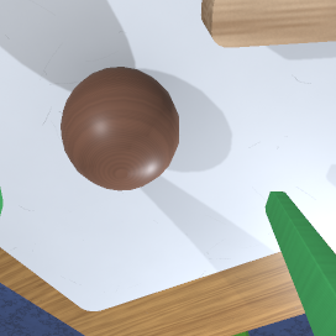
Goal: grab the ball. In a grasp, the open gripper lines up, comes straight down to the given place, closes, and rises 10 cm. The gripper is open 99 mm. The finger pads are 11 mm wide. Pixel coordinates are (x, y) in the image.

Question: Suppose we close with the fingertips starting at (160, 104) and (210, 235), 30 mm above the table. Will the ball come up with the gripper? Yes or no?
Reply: No
